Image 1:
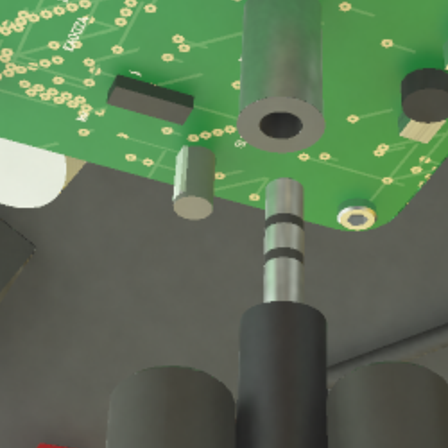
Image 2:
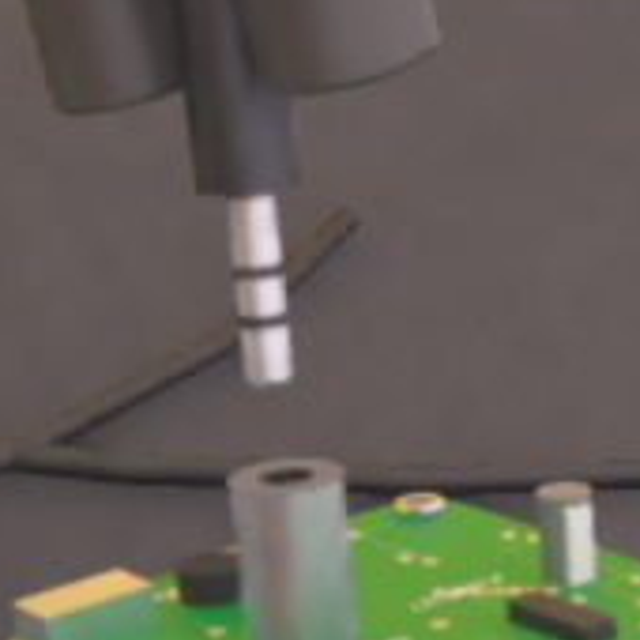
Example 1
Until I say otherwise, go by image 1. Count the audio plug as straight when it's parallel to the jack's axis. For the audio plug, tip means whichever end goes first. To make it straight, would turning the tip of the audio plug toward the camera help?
No
